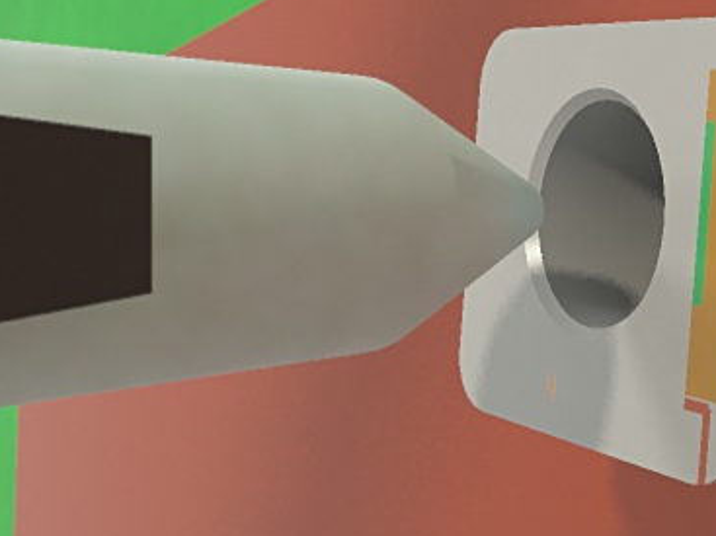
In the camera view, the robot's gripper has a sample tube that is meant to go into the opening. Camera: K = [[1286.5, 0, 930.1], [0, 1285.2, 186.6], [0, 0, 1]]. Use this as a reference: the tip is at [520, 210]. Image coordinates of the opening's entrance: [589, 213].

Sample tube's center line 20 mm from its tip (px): [373, 213]
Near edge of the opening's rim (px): [657, 216]
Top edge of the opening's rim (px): [595, 98]
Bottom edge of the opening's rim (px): [583, 328]
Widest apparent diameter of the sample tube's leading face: 59 px
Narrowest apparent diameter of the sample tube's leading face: 47 px
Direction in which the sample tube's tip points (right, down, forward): [0.38, 0.00, 0.92]
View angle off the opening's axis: 58°
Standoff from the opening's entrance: 8.5 mm
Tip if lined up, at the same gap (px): [520, 210]
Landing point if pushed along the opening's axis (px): [589, 213]

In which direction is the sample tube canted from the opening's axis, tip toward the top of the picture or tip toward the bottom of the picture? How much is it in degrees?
3° up

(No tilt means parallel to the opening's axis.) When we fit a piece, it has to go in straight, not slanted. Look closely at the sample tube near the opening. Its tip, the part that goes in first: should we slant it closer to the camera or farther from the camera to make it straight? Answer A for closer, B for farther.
A
